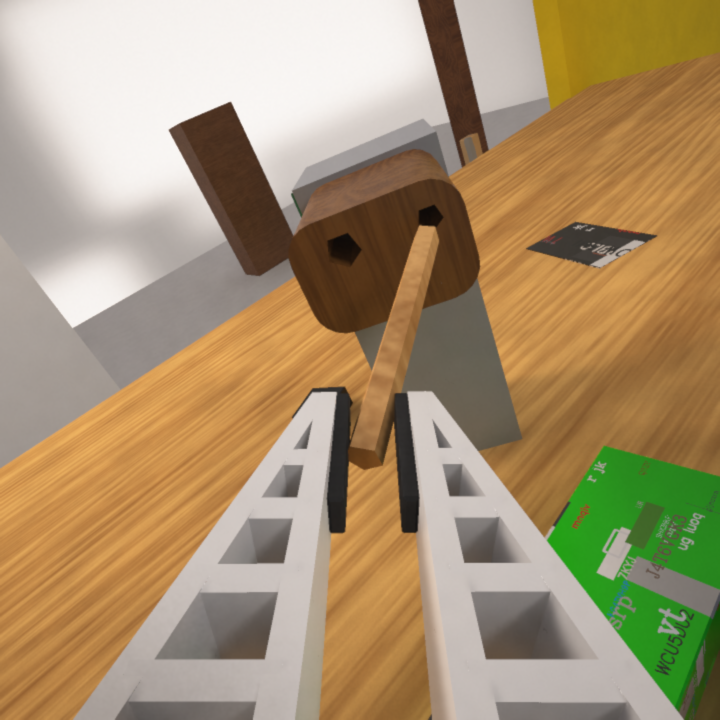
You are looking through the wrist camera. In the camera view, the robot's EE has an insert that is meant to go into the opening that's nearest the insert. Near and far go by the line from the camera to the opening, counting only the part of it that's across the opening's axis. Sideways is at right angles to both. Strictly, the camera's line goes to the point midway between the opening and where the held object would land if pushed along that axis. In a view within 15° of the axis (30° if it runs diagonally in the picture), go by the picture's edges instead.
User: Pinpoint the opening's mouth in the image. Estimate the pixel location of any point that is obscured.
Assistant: [429, 218]
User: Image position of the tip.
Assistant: [426, 235]
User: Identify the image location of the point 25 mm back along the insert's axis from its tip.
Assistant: [410, 292]
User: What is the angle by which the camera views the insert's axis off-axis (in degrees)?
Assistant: 31.4
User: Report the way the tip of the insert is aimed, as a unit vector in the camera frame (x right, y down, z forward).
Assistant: [0.24, -0.70, 0.68]
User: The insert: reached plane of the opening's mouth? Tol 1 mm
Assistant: No
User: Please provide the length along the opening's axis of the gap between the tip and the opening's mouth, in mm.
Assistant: 9.6
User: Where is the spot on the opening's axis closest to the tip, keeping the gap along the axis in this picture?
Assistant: [433, 227]
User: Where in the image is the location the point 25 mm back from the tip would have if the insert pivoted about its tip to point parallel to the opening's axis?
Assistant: [438, 269]
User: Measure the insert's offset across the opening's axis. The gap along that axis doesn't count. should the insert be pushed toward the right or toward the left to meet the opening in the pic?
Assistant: toward the right
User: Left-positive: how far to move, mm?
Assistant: -2.4 mm
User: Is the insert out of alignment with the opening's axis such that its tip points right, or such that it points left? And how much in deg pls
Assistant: 17.9° right
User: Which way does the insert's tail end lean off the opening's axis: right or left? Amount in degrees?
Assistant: 17.9° left
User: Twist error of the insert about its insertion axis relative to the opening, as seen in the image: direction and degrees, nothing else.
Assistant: clockwise 20.1°
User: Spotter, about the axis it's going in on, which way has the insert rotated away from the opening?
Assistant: Clockwise
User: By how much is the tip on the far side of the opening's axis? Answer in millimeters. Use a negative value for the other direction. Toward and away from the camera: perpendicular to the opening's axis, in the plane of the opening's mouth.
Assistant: 1.3
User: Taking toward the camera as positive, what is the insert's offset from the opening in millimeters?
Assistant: -1.3 mm
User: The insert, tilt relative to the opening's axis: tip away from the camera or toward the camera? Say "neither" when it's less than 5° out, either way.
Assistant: Toward
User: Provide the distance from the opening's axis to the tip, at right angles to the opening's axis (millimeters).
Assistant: 2.8
